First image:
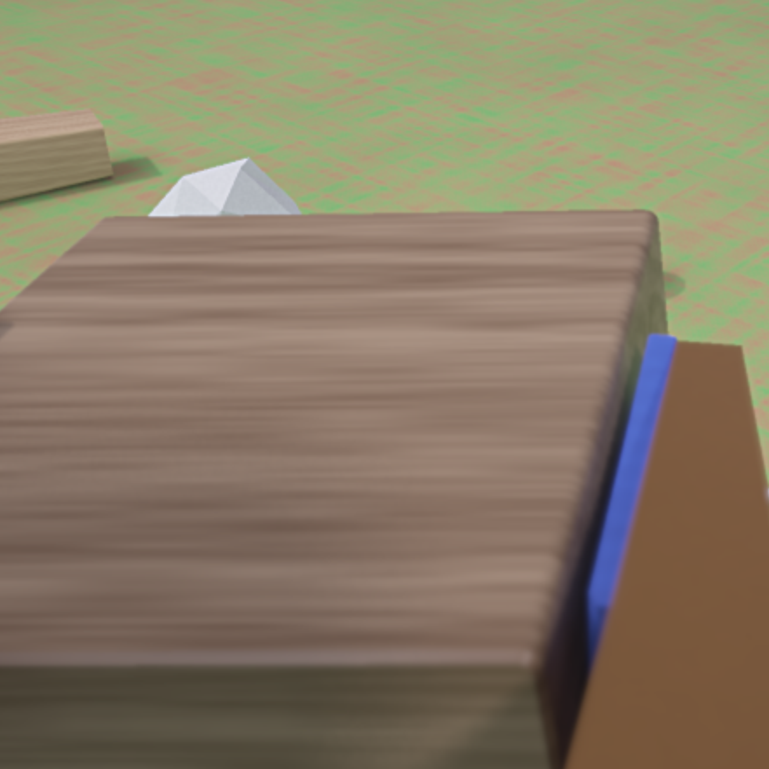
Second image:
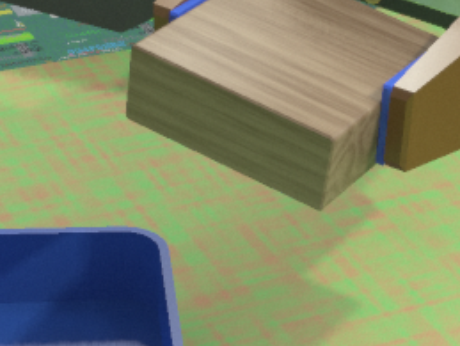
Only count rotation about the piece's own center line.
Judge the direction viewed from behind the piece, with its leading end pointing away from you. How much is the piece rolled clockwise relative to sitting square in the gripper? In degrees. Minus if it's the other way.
-6

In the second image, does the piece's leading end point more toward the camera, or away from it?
toward

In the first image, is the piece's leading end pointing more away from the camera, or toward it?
away
